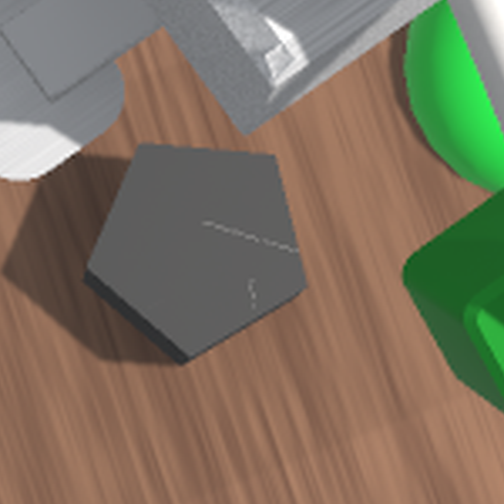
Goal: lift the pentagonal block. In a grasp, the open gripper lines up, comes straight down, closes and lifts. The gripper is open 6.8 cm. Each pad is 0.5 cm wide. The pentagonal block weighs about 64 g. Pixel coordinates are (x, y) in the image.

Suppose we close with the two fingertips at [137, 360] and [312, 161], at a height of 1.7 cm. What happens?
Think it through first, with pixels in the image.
Way in: clear.
The fingers overlap it by 1.9 cm from their tips.
Width at the pads: 4.8 cm
Once gripped, the pads press on it about 20° from head-on.
Weight: about 64 g
Center of mass: [194, 249], 0.8 cm horizontally from the middle of where it's gripped
The pads can hold that.
Answer: It's held firmly, and lifts cleanly.
